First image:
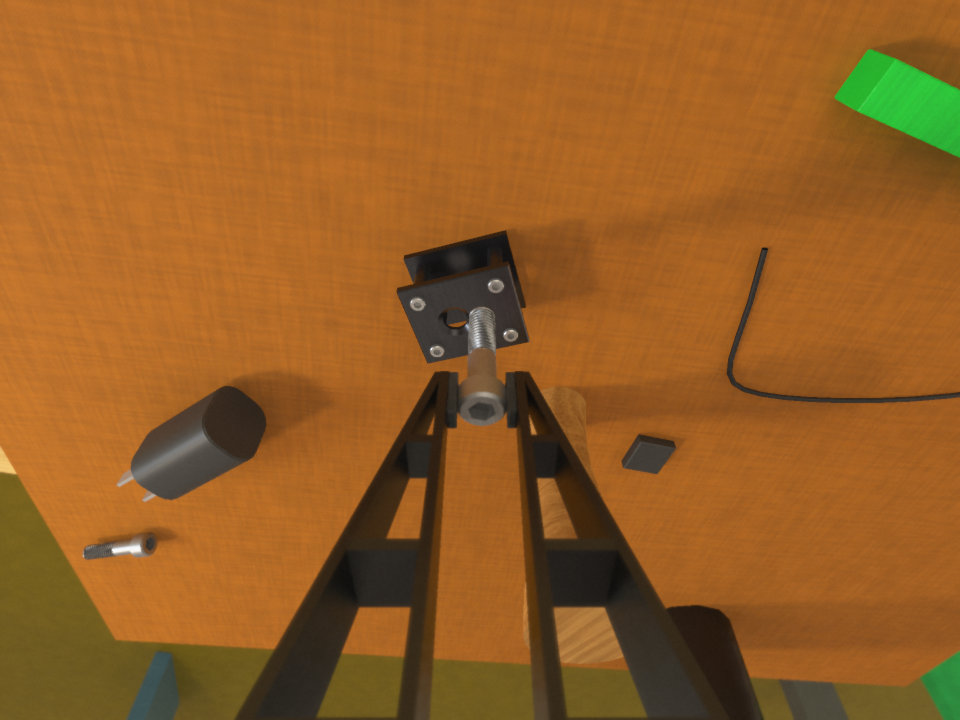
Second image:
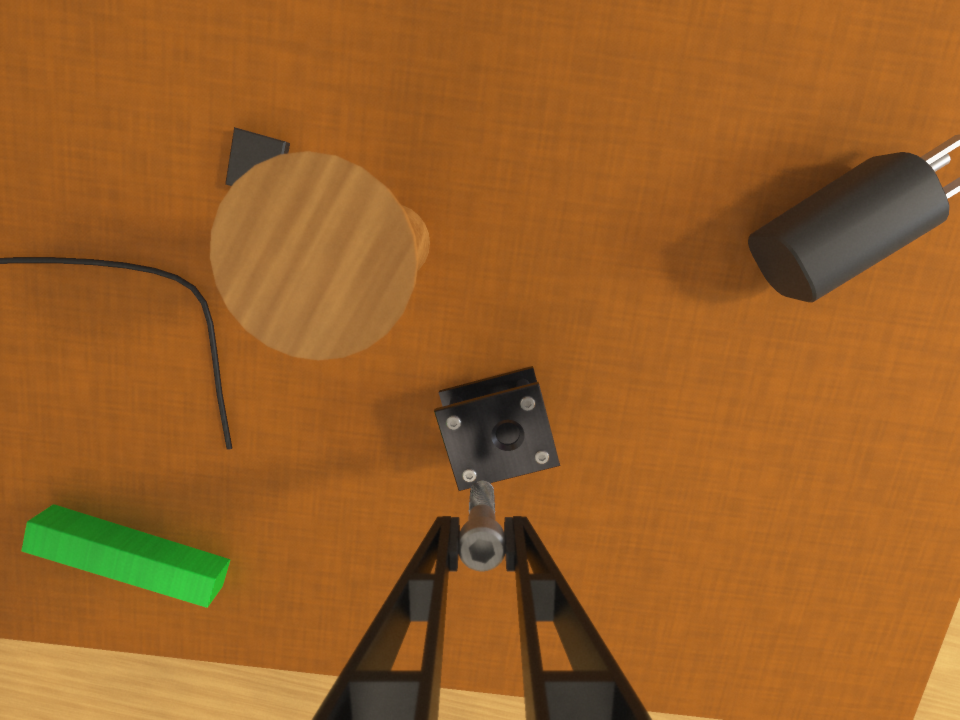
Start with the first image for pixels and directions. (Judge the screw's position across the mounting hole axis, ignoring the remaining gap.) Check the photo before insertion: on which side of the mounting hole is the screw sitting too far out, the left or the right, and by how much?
The right, 8 mm
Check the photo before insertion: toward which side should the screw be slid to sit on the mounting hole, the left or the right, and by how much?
The left, 8 mm
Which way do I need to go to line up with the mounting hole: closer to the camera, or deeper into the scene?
Deeper into the scene.
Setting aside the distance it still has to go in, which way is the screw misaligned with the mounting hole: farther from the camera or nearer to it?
Nearer
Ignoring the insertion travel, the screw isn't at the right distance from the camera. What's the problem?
It's too close to the camera.
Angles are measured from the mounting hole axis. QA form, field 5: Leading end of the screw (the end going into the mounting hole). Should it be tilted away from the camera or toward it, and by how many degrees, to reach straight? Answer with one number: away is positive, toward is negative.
4°
